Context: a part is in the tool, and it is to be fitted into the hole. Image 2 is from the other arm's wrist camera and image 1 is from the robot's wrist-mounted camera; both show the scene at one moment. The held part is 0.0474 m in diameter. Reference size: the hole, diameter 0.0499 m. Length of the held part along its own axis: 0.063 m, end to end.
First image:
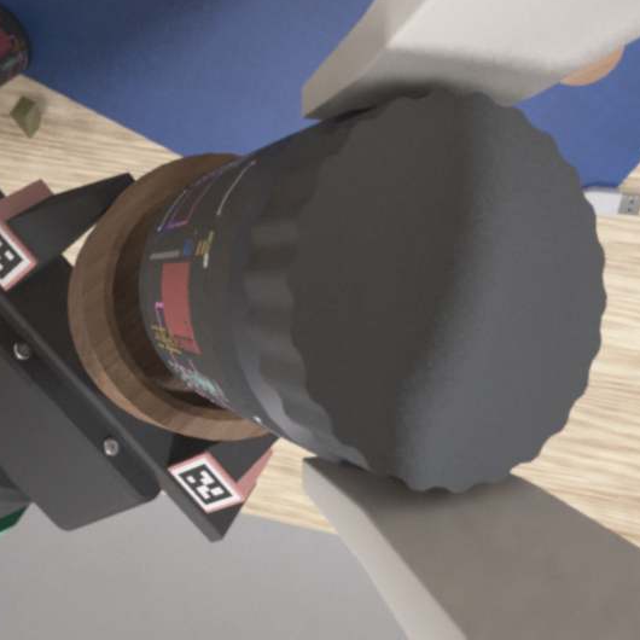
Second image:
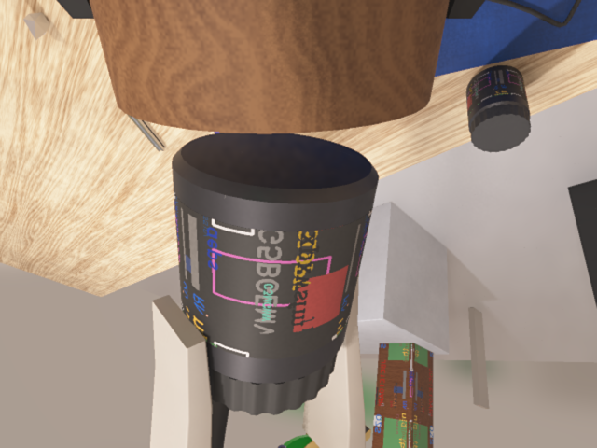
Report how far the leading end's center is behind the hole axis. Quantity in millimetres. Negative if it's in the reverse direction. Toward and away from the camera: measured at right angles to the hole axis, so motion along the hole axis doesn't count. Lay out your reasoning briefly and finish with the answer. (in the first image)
The first image: leading end at (260, 285), hole at (234, 293)
The second image: leading end at (278, 153), hole at (276, 89)
Let g be the gap along the axis, d the offset away from the first image's camera, and s the offset downward in the first image
s ≈ -0.1 mm
In the first image it looks 5.1 mm out along the axis: 0.35 g + 0.94 d = 5.1
In the second image it looks 14.0 mm out along the axis: 0.98 g - 0.17 d + 0.06 s = 14.0
Solving: g = 14.3 mm, d = 0.1 mm
=> 0.1

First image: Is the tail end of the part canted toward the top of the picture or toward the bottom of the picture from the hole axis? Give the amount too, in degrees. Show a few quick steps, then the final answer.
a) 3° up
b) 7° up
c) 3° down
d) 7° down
Leading end at (260, 285)
50 mm back along its center line: (404, 288)
If it were straight, that would be at (401, 242)
The difference has a component of 45.3 px toward the bottom of the picture
At about 7.7 px/mm, that's 45.3 / 7.7 = 5.9 mm
Its tail end leans asin(5.9 / 50) = 7° that way, so its leading end points toward the top of the picture
=> d
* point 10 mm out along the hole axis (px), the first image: (251, 288)
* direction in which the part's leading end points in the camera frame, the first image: [-0.48, 0.00, 0.88]
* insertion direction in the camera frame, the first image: [-0.47, 0.12, 0.87]
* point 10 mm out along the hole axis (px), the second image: (278, 135)
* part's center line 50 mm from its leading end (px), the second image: (266, 316)
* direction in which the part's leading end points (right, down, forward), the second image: [0.10, -0.88, -0.46]
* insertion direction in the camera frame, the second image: [0.00, -0.85, -0.53]
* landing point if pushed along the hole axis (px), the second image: (276, 89)
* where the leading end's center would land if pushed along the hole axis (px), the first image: (235, 292)
